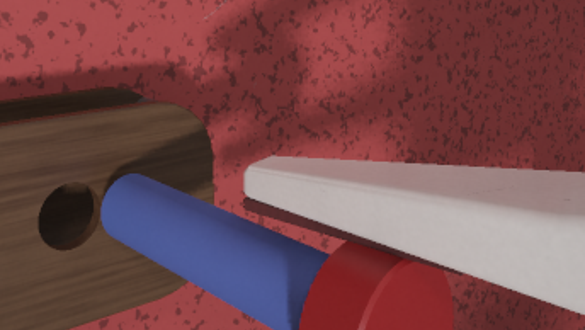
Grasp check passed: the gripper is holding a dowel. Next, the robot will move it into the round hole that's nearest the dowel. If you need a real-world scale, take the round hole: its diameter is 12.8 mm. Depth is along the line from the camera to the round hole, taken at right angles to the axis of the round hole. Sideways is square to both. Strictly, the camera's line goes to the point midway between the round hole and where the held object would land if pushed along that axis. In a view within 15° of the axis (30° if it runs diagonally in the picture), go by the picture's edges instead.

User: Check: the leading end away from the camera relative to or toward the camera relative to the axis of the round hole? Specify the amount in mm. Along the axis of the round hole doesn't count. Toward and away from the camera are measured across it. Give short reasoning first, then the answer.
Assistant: Leading end at [128, 206], round hole at [70, 216]
Gap along the axis ≈ 4.1 mm
Pushed straight in, it lands at [118, 200]
Its miss has a component of 33.1 px away from the camera
Scale that way ≈ 4.4 px/mm
Offset = 33.1 / 4.4 = 7.5 mm
So: Away, 7.5 mm
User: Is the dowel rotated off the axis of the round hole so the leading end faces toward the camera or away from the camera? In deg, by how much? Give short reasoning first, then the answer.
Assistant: If it were straight, the dowel would be seen about 34° from end-on
It's seen about 39° from end-on
Its back end leans 39 - 34 = 5° away from the camera, so its leading end points toward the camera
So: Toward, 5°
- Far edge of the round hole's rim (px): [94, 231]
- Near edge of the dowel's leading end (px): [107, 191]
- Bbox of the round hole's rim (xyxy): [38, 182, 100, 250]
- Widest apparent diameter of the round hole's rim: 72 px
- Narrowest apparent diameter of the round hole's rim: 58 px
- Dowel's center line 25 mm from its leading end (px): [213, 248]
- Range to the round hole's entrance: 14.1 cm
